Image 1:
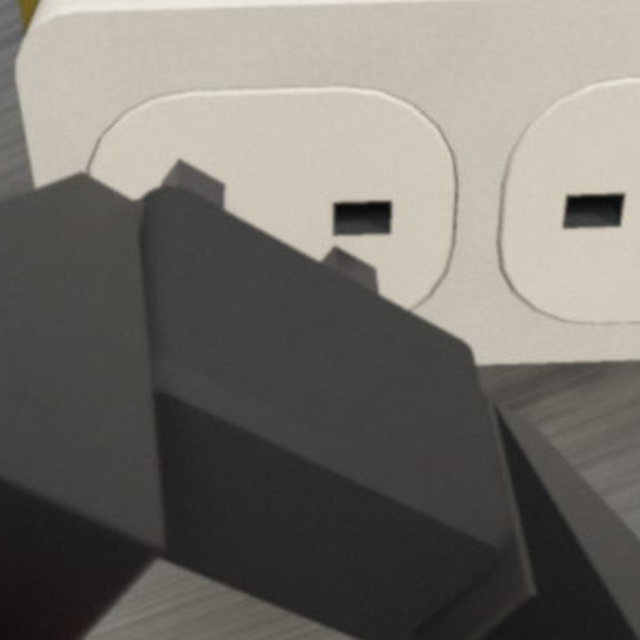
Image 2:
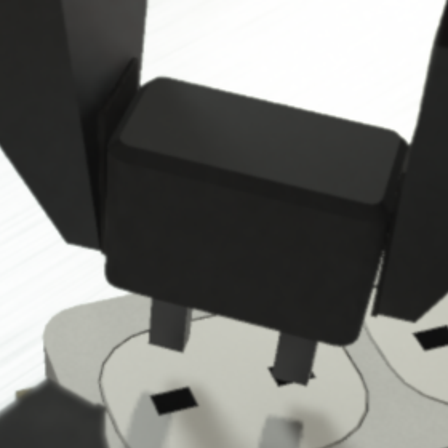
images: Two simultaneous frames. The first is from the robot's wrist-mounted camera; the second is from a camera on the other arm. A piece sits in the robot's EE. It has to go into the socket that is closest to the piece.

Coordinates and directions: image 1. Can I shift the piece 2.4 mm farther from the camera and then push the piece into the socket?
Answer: Not yet. Swing the piece's tail end 3 degrees closer to the camera, pivoting on its tip. Turn it 37 degrees counterclockwise, as seen from its tail end. Then make that move, and slide it straight in.
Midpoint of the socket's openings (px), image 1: (273, 221)
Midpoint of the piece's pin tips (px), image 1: (271, 224)
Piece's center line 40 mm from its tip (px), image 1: (277, 473)
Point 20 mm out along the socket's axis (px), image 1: (273, 319)
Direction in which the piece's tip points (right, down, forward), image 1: [-0.03, -0.60, 0.80]
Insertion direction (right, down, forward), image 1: [-0.02, -0.57, 0.82]
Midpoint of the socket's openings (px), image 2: (233, 386)
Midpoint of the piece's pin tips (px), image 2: (229, 358)
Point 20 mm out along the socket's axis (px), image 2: (242, 301)
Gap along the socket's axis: 4.5 mm
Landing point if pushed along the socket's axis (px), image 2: (227, 377)
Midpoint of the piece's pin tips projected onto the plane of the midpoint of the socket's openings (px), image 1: (271, 204)
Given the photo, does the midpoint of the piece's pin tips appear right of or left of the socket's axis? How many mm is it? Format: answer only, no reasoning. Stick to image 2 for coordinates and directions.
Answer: Left, 1.2 mm
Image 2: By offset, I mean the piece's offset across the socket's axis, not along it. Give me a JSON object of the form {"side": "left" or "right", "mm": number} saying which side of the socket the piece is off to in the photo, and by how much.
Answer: {"side": "left", "mm": 1.2}
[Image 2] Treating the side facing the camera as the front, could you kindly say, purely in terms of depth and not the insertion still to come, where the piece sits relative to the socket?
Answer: Behind it
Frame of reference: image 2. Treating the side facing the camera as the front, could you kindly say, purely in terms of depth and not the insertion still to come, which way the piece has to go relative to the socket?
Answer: Toward the front
